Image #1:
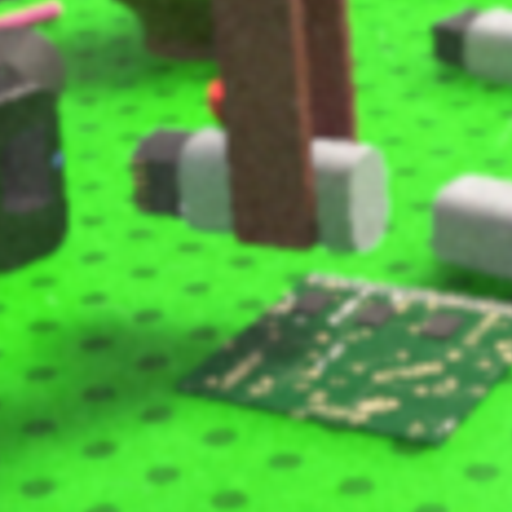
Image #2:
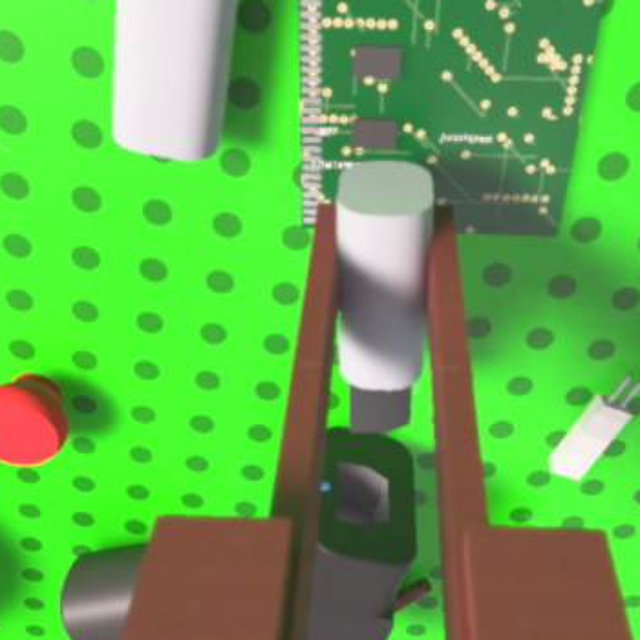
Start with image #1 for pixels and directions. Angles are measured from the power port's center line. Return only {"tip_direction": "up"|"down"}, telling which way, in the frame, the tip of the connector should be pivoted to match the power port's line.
{"tip_direction": "up"}
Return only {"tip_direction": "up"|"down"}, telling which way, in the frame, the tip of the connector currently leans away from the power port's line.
{"tip_direction": "down"}
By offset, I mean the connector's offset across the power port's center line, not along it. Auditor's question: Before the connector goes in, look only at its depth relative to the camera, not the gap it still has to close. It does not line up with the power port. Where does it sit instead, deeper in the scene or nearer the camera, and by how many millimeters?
Deeper in the scene, 2.1 mm
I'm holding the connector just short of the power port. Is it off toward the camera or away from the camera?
It's off away from the camera.
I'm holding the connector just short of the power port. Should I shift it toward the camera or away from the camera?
I should shift it toward the camera.
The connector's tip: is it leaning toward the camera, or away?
toward
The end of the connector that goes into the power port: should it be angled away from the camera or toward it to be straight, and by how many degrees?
Away from the camera, 13°
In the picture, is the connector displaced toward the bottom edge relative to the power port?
No
